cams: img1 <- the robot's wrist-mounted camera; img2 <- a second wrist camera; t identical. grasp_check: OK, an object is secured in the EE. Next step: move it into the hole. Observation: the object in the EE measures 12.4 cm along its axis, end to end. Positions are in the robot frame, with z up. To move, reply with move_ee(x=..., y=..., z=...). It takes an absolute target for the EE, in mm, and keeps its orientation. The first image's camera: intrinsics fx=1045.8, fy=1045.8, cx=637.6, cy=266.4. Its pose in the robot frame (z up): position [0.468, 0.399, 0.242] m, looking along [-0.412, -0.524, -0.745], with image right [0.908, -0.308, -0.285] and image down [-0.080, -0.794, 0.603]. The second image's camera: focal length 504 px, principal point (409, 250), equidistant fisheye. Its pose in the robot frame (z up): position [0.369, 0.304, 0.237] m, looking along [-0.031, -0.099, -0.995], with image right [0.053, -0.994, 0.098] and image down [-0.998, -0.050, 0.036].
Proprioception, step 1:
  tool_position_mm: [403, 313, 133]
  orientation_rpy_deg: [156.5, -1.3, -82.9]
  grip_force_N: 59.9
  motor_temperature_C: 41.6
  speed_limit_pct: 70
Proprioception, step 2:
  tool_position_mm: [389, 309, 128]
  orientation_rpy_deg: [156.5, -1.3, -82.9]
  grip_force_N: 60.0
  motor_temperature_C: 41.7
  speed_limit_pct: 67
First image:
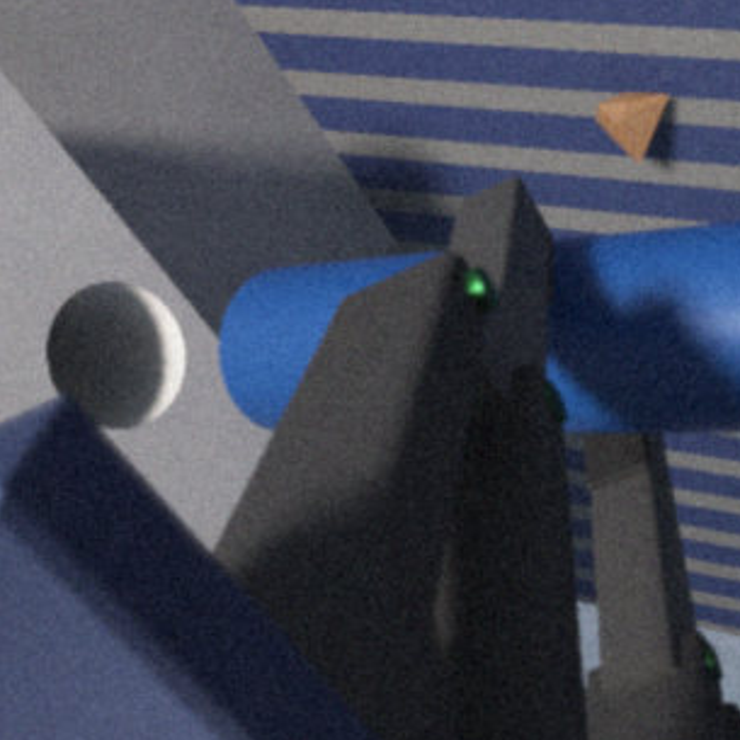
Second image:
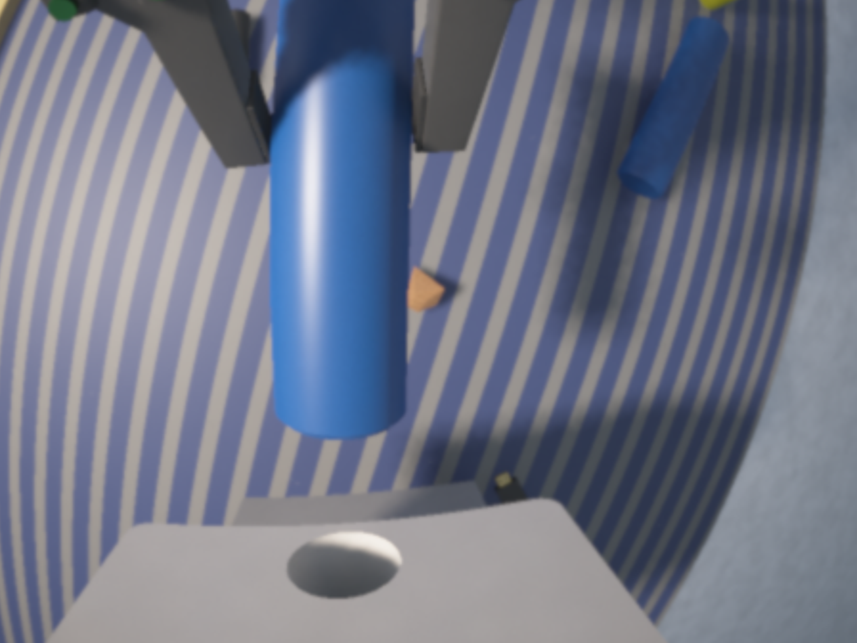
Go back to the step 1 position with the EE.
move_ee(x=403, y=313, z=133)
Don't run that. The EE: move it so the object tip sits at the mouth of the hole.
move_ee(x=344, y=308, z=125)
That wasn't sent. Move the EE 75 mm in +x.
move_ee(x=464, y=309, z=128)
